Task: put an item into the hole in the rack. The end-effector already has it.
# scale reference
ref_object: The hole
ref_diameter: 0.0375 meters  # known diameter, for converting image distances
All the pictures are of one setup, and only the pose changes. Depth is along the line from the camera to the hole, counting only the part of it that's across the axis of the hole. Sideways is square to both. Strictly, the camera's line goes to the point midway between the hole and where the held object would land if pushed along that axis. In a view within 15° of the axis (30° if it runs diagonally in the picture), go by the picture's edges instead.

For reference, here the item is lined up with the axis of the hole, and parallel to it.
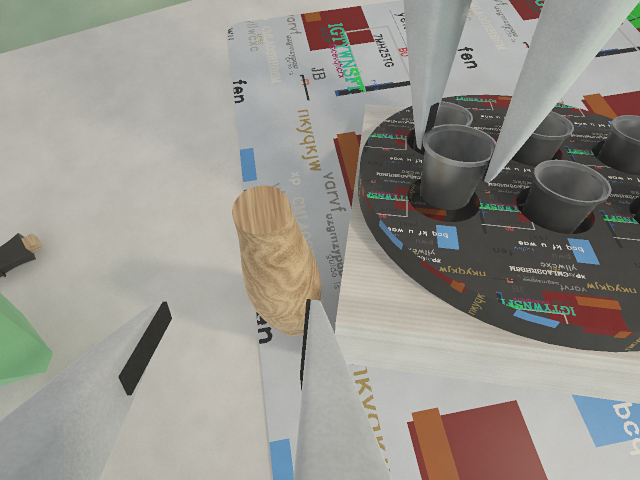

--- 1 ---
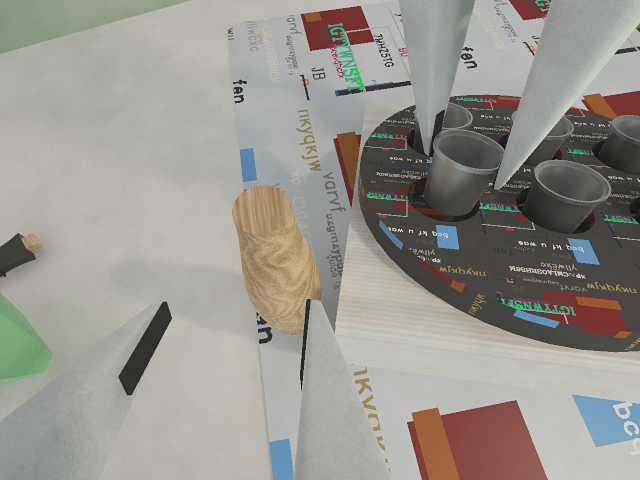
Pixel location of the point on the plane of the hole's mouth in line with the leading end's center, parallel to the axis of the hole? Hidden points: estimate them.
(446, 202)

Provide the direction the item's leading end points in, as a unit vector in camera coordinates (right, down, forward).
[-0.10, 0.68, 0.73]

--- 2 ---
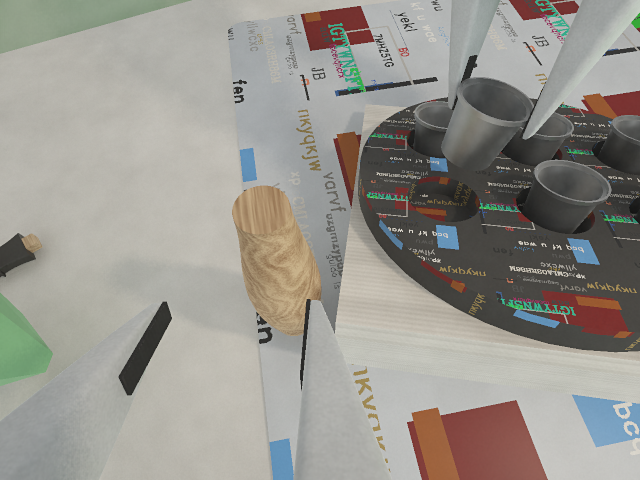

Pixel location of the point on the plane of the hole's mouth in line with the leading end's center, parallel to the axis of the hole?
(454, 189)

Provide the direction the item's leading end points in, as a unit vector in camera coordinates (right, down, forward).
[-0.14, 0.58, 0.80]

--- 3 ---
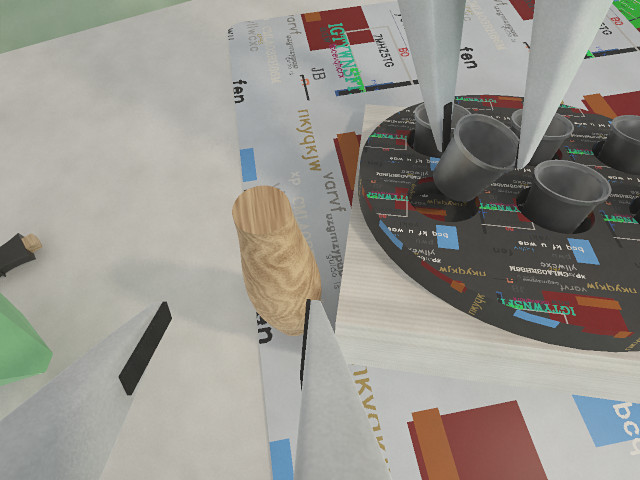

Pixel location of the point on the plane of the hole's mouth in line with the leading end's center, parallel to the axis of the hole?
(452, 192)

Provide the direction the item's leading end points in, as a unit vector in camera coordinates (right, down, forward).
[-0.22, 0.47, 0.85]

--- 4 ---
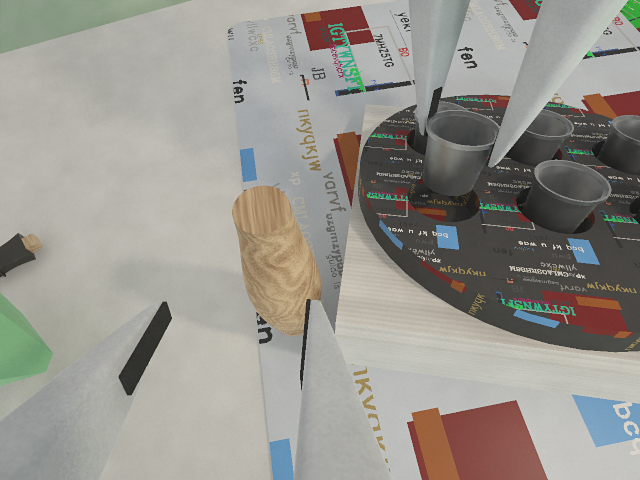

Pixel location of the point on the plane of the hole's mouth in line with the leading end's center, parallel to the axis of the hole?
(443, 193)

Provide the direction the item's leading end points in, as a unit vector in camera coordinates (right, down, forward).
[-0.01, 0.68, 0.73]

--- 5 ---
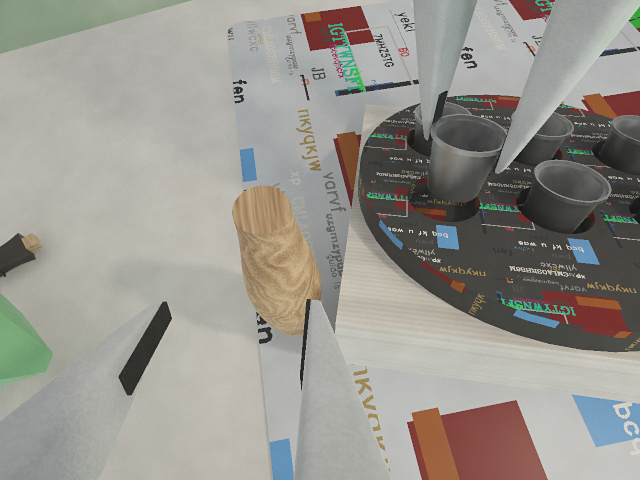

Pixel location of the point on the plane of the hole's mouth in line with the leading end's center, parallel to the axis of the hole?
(447, 200)

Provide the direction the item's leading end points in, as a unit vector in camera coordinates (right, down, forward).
[-0.01, 0.68, 0.73]

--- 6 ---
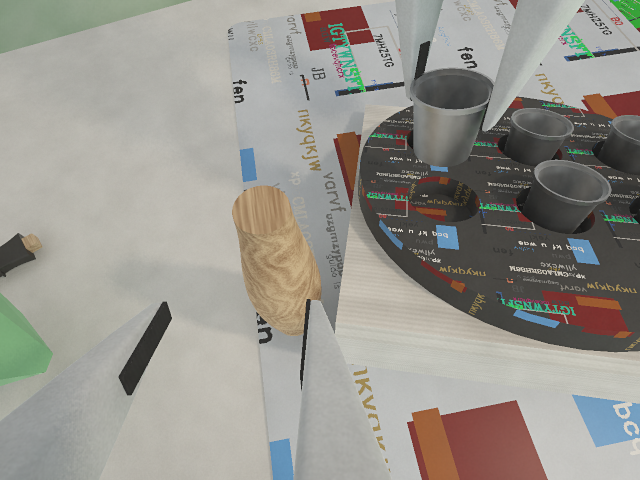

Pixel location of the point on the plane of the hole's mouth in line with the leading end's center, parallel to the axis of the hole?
(428, 199)

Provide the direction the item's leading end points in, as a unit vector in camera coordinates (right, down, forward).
[0.10, 0.63, 0.77]

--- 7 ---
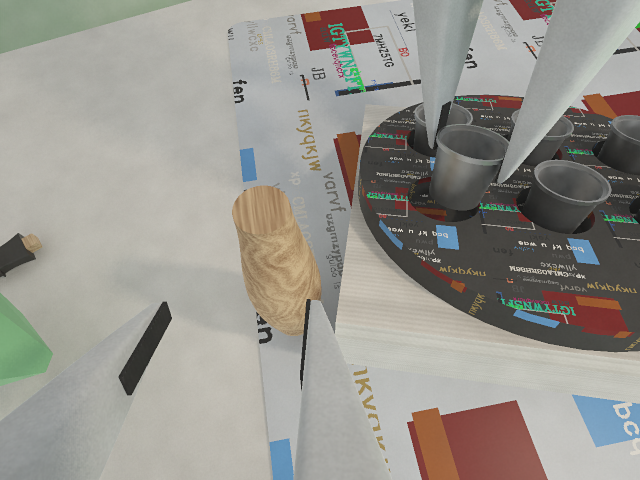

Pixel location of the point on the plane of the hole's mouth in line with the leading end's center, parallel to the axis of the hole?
(451, 201)

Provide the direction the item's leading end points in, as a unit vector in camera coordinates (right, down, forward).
[-0.07, 0.71, 0.70]
